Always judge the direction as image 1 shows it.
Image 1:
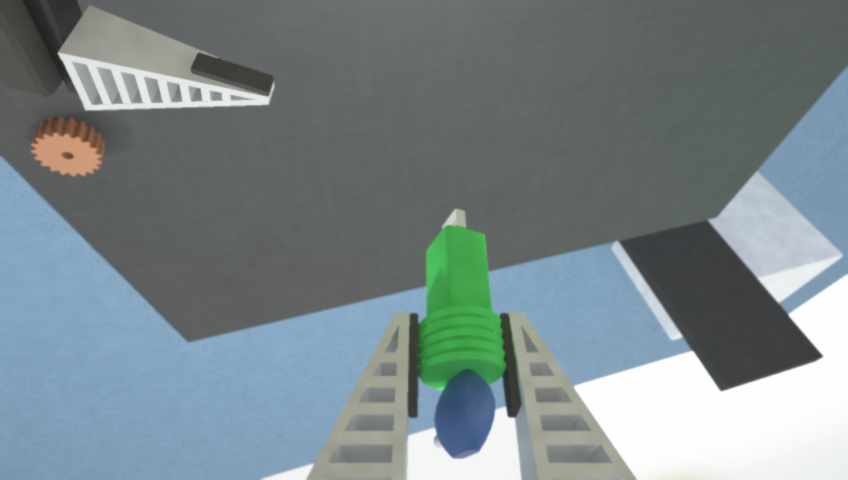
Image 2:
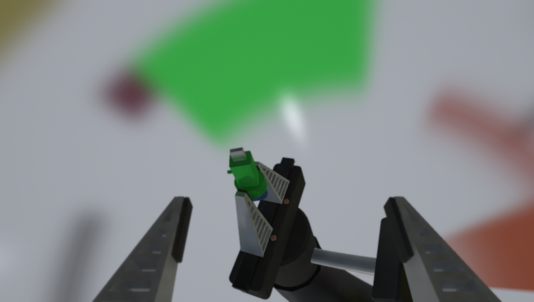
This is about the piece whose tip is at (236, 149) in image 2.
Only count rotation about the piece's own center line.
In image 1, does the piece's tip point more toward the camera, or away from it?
away
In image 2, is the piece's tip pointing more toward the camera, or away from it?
toward
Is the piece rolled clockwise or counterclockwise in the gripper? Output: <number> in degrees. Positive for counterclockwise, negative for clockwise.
-23
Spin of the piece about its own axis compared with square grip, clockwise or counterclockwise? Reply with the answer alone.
clockwise
